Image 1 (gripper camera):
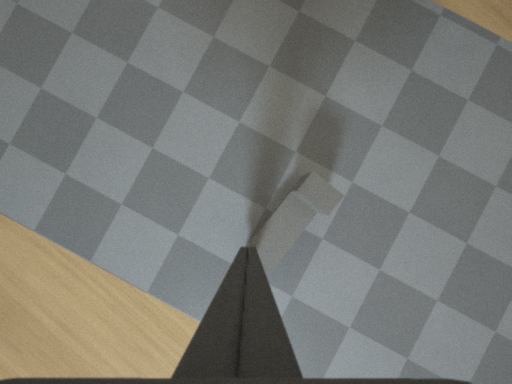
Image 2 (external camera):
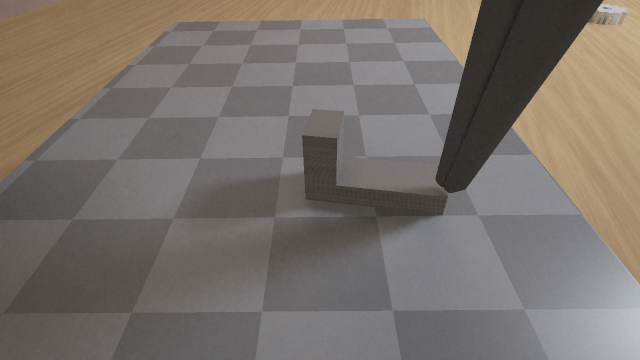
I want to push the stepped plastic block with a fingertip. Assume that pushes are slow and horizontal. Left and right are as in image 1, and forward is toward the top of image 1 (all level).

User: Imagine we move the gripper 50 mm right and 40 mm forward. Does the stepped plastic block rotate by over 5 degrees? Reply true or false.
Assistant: false

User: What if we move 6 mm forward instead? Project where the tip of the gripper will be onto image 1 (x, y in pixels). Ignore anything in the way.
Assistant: (248, 244)
